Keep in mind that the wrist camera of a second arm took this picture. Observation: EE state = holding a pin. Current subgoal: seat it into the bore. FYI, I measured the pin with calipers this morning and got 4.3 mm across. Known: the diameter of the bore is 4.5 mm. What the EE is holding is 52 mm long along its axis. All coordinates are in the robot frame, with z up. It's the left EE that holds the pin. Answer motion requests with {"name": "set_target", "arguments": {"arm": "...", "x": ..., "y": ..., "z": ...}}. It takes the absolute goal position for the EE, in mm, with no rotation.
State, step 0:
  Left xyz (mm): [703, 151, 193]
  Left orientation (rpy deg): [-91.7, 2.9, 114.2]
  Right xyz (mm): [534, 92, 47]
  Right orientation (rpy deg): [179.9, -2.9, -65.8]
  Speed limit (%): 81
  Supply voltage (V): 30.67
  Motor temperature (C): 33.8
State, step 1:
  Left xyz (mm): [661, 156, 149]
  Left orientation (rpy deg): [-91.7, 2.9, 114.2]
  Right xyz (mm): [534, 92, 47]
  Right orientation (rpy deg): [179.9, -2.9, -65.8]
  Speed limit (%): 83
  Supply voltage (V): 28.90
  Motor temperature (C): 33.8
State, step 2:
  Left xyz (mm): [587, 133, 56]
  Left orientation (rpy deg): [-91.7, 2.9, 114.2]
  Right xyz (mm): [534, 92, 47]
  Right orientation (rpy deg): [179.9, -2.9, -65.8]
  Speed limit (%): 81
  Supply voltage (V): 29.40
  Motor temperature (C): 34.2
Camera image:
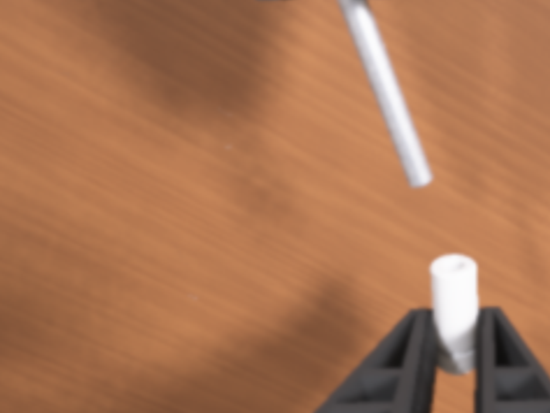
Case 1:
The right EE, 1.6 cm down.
{"name": "set_target", "arguments": {"arm": "right", "x": 534, "y": 92, "z": 31}}
